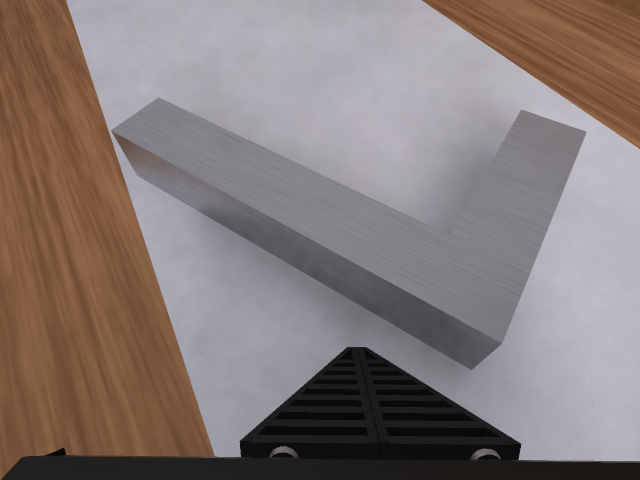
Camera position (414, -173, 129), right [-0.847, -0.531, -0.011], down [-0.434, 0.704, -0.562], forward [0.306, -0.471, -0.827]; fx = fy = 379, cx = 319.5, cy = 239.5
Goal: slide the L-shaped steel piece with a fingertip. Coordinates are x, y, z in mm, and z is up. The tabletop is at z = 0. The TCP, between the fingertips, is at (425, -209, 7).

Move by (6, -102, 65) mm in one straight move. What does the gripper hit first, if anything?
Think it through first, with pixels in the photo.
Path of the gripper's tip: (356, 359) to (515, 5)
Height above the table: 7 mm to 72 mm
After 19 mm, a finger hits the L-shaped steel piece at (391, 292).
Answer: The L-shaped steel piece

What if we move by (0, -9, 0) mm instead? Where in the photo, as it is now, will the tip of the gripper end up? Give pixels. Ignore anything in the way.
(369, 336)

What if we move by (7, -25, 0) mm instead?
(373, 290)
